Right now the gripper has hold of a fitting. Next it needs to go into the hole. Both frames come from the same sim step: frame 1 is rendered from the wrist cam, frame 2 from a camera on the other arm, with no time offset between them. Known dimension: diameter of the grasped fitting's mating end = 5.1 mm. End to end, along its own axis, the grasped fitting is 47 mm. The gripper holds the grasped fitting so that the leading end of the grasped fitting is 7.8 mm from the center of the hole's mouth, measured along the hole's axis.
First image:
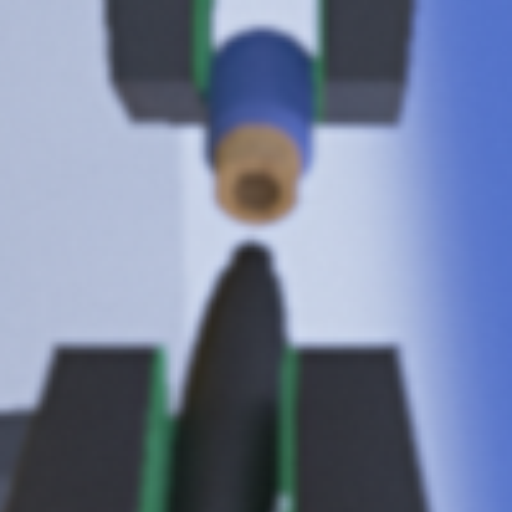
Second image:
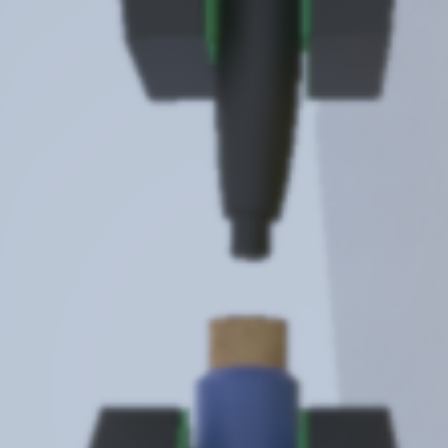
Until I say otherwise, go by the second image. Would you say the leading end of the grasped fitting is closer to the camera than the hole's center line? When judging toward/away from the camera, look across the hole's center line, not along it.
no

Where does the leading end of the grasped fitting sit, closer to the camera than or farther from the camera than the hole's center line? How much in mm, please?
farther, 2.0 mm

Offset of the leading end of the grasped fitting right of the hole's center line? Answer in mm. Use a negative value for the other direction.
0.2
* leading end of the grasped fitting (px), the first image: [252, 255]
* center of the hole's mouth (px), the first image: [256, 192]
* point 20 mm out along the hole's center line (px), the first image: [248, 323]
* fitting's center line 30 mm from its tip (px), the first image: [226, 473]
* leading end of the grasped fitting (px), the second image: [250, 258]
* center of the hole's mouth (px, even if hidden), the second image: [248, 321]
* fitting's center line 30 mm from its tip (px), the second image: [261, 11]
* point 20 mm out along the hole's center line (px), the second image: [248, 152]
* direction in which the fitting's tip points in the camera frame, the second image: [-0.04, 1.00, -0.08]
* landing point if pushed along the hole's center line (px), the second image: [249, 323]
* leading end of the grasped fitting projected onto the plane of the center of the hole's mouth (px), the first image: [255, 207]

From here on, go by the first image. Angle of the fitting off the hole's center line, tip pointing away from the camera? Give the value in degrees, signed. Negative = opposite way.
1
